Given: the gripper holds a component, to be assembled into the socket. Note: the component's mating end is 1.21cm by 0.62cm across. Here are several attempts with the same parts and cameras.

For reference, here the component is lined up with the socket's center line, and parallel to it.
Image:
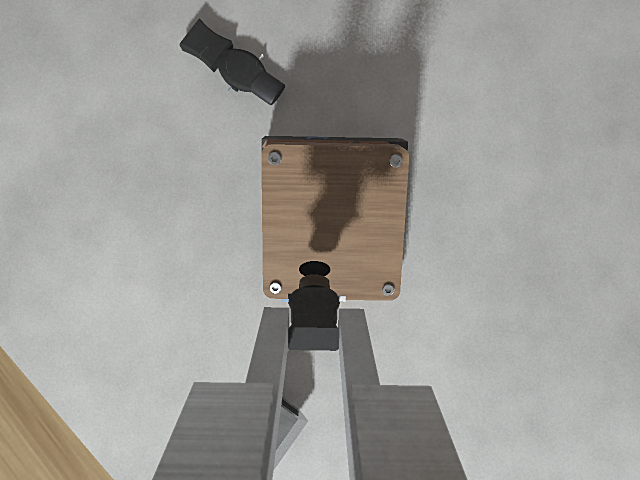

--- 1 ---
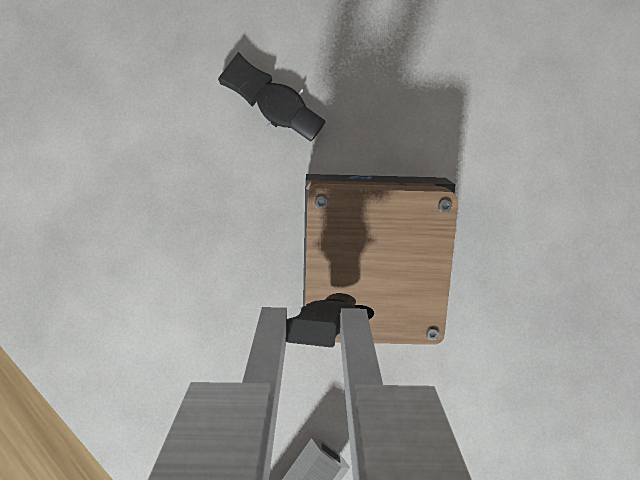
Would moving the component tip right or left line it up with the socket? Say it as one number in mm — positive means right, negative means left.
+6
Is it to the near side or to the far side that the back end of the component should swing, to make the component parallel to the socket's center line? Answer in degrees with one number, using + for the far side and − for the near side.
+13
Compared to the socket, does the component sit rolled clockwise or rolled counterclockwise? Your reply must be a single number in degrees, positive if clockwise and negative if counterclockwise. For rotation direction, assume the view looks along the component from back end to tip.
0
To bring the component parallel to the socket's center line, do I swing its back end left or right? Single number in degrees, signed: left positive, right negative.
-12

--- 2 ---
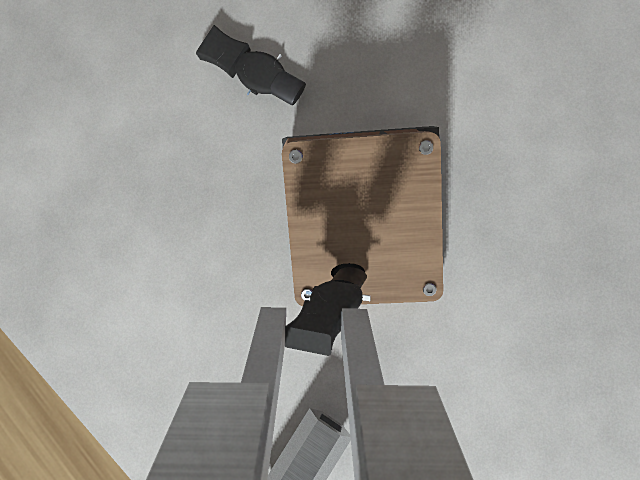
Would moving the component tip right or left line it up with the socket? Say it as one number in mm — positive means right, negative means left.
-2
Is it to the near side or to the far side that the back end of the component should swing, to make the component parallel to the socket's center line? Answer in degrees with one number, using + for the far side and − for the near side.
-9
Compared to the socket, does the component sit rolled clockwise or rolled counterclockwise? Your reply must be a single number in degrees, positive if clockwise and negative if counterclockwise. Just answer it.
+5
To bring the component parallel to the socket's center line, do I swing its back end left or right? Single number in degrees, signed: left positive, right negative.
-15

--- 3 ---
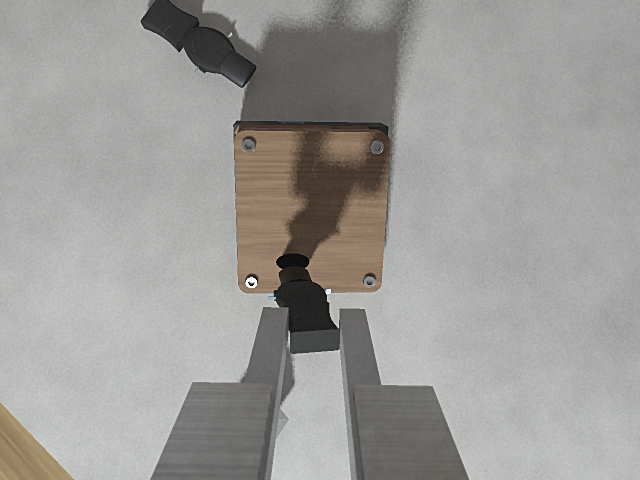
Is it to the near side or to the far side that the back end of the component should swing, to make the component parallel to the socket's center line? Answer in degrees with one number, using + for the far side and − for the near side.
-4
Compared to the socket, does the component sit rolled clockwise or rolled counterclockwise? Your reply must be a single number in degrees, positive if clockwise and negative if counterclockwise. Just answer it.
0
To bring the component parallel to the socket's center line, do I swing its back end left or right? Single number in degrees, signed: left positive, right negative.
+6

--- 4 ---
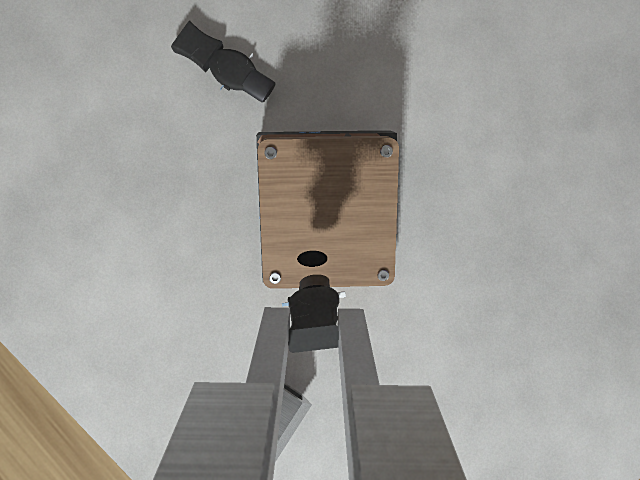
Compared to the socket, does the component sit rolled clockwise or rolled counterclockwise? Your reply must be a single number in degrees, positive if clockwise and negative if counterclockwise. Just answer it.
-7
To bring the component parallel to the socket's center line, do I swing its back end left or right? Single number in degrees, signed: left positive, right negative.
-3

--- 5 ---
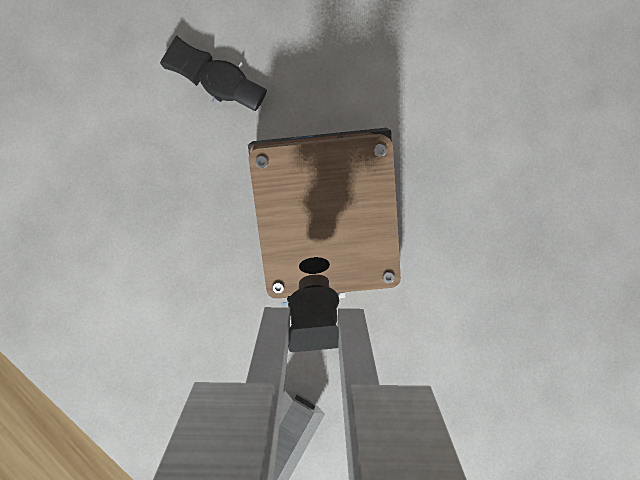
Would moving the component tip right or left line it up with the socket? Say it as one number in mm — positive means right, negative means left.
0
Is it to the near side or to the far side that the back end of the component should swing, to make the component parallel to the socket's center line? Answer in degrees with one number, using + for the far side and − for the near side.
0
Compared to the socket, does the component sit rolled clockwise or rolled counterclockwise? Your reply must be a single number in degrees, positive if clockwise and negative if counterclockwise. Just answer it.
0
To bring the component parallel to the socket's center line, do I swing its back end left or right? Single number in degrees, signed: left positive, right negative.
0

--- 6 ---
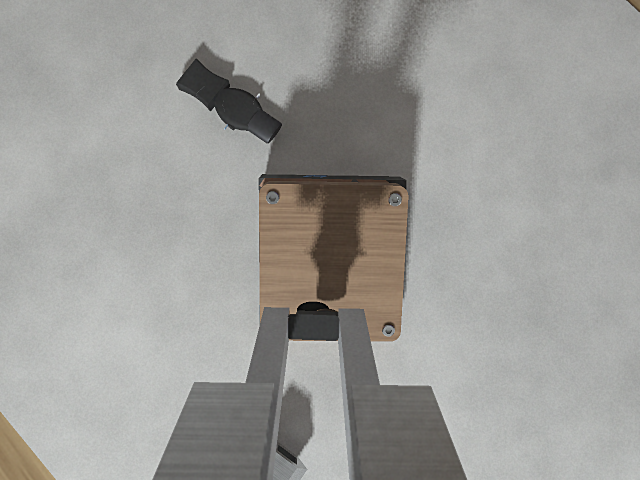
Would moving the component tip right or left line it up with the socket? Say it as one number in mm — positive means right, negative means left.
-5
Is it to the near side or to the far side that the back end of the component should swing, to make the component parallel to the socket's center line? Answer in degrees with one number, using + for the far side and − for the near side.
+17
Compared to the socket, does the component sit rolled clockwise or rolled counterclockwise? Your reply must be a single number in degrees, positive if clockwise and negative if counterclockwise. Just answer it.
0
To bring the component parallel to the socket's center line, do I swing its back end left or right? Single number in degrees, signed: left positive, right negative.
-6

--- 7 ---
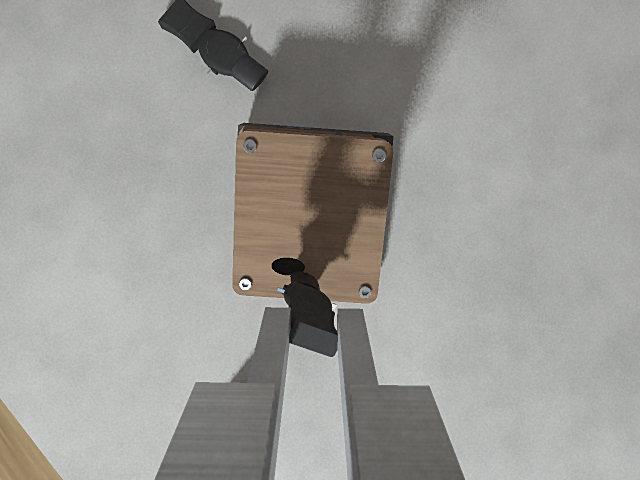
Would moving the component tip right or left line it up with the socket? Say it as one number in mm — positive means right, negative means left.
-7
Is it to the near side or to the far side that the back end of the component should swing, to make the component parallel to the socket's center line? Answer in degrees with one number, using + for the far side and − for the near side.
-1
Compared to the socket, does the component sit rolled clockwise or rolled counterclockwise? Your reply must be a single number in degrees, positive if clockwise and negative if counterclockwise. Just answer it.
+19
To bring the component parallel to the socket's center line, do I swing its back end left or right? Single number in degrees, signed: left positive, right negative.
+5
